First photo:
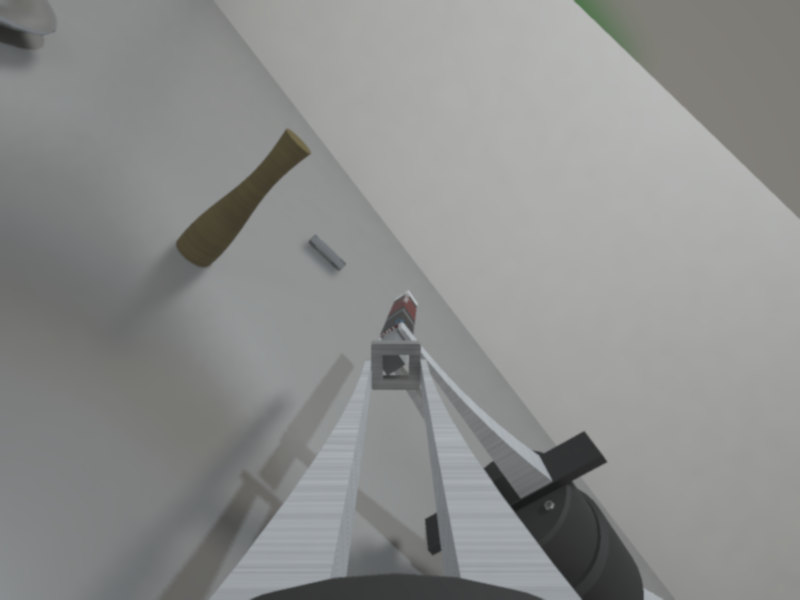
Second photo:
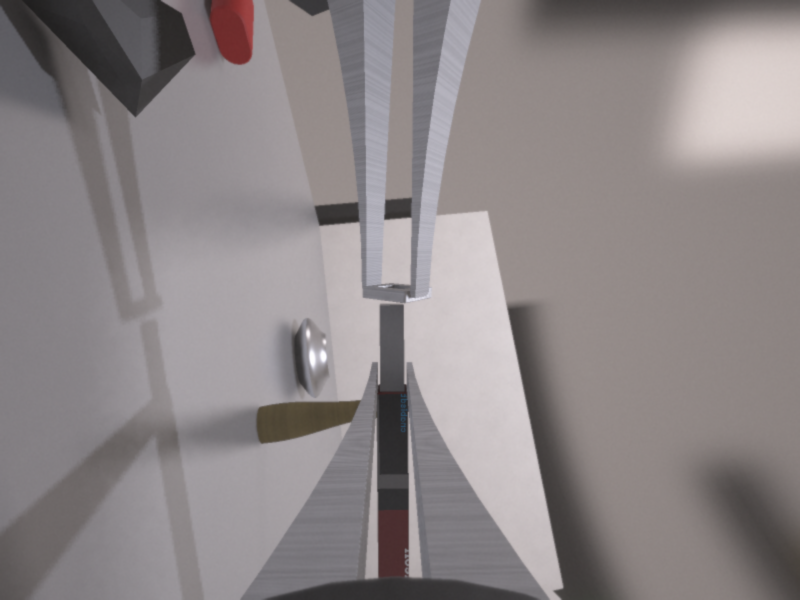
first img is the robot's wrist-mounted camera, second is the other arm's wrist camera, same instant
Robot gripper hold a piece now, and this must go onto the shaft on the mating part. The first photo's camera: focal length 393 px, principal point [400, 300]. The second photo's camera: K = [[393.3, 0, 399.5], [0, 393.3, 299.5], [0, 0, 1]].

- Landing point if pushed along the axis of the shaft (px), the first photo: [396, 361]
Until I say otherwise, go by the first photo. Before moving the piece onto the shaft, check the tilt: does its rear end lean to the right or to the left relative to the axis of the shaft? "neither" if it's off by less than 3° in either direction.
Right
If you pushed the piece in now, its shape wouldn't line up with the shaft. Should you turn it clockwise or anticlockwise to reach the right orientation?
Turn it anticlockwise.
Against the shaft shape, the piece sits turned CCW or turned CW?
CW
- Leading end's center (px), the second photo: [397, 297]
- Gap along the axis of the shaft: 3 mm
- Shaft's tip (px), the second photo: [391, 304]
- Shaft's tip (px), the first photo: [390, 361]
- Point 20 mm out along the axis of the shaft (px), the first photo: [385, 379]
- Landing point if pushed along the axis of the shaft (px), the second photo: [397, 304]
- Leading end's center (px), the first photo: [395, 363]
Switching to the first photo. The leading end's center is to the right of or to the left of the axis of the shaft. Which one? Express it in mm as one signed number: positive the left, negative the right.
-2
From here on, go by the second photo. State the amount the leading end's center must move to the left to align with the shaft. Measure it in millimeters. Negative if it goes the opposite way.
2
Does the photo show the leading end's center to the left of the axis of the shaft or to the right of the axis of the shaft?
Right
